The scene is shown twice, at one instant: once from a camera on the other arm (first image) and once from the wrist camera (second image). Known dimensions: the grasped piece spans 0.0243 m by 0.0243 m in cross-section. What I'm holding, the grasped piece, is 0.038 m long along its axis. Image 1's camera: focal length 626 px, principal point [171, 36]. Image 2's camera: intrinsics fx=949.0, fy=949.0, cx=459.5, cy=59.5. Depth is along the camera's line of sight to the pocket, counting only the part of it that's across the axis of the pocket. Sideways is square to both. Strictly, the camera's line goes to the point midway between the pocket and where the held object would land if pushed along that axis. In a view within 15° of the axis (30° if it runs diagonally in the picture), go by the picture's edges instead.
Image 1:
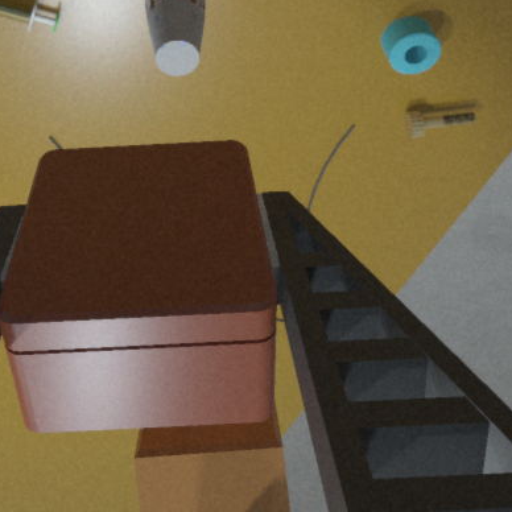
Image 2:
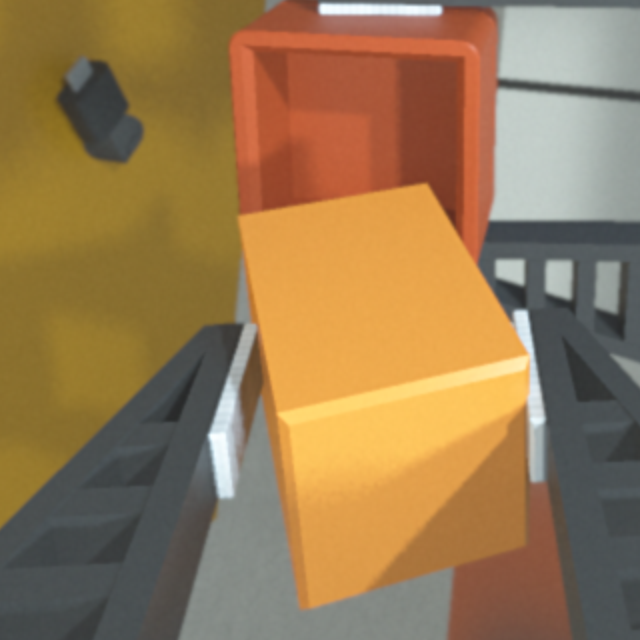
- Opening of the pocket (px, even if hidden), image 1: [150, 320]
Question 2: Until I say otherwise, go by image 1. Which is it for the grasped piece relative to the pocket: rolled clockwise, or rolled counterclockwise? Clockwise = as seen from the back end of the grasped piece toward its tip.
Counterclockwise
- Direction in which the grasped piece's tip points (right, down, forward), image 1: [-0.12, -0.99, 0.00]
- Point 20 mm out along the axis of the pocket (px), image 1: [158, 395]
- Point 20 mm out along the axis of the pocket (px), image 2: [314, 216]
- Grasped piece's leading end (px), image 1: [207, 403]
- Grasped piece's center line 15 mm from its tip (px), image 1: [217, 485]
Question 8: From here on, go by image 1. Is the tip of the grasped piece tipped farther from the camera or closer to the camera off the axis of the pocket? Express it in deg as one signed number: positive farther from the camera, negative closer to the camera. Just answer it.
26
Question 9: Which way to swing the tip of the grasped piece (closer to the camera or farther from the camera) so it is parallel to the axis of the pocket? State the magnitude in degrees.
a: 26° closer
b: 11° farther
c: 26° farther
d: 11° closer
a
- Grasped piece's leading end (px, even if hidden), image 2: [340, 276]
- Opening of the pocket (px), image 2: [354, 157]
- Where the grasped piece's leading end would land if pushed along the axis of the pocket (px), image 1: [204, 332]
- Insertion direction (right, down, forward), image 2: [0.15, -0.29, 0.95]
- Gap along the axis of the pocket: 0.0189 m
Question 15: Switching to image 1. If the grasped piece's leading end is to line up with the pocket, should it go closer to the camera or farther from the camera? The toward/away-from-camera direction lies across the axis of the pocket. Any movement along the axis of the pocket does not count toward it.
Farther
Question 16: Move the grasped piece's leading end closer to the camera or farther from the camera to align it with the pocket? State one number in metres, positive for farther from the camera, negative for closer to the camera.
0.0032
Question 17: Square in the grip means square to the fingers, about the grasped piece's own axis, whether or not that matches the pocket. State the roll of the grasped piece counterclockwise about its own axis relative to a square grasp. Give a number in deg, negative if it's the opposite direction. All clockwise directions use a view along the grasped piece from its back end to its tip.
-1
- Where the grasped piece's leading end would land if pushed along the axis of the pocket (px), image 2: [373, 214]
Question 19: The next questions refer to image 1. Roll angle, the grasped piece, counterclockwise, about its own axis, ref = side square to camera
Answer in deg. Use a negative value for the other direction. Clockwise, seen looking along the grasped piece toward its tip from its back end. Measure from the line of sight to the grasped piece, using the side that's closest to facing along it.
4
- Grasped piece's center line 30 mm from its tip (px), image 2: [394, 430]
